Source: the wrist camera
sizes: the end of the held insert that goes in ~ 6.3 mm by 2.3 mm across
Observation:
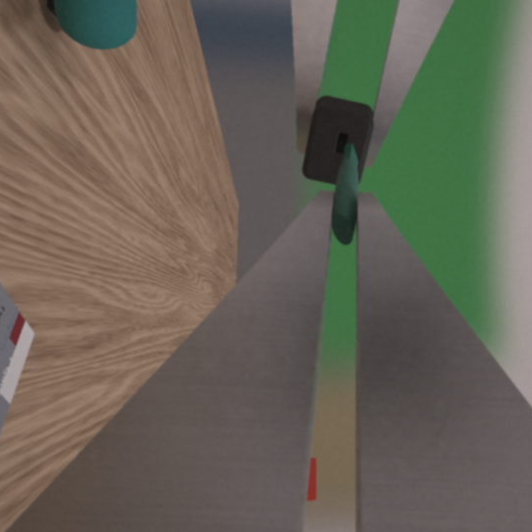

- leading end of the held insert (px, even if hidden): (351, 152)
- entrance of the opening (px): (341, 143)
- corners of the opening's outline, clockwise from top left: (339, 132), (348, 134), (344, 154), (334, 152)
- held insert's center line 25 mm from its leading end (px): (348, 179)
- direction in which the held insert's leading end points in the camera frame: [0.04, -0.39, 0.92]
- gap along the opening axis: 0.0100 m
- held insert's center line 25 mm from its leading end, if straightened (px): (350, 180)
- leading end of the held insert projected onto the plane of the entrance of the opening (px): (352, 143)

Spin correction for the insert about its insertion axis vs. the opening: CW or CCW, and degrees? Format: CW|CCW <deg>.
CW 29

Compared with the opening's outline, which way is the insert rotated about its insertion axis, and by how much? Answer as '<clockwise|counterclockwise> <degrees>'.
counterclockwise 29

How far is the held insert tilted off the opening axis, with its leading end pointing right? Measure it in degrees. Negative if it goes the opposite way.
1

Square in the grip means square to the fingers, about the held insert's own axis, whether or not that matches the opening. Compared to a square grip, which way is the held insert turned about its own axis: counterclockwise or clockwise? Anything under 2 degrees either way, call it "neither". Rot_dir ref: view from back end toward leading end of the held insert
counterclockwise
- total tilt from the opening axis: 1 degree
